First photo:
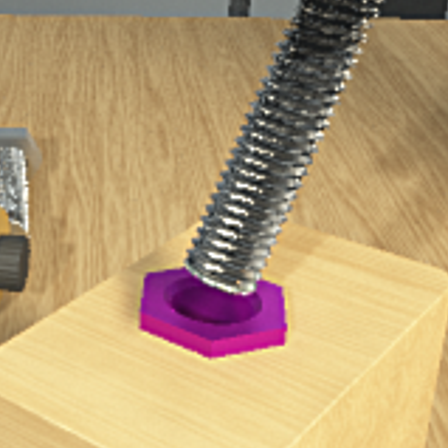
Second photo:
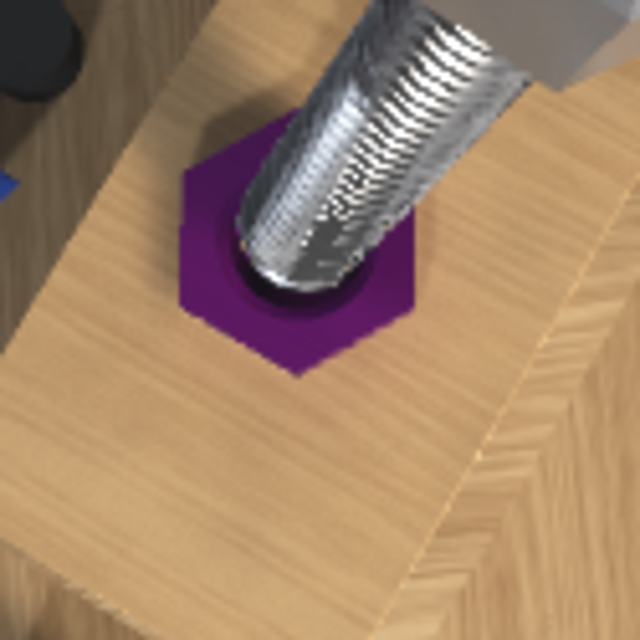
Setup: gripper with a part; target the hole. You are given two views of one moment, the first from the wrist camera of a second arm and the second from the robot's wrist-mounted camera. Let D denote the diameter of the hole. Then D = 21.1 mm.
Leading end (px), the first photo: (217, 277)
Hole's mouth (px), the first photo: (212, 299)
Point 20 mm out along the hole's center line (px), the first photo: (218, 229)
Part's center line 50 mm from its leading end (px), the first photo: (296, 98)
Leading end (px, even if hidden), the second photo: (300, 228)
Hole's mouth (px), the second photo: (297, 238)
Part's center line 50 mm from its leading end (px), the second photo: (402, 100)
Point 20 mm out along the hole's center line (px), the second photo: (288, 215)
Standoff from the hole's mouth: 0.62 cm
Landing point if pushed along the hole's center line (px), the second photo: (302, 235)
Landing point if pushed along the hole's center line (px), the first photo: (215, 298)

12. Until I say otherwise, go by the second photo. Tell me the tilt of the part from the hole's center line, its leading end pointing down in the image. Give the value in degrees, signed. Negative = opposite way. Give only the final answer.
8.9

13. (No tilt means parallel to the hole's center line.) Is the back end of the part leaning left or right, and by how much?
Right, 17.8°

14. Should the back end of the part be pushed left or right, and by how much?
Left, 17.8°

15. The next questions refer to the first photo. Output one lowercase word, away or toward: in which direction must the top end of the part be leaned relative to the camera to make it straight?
toward

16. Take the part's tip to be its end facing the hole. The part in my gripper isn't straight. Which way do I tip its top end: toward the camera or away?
Toward the camera.
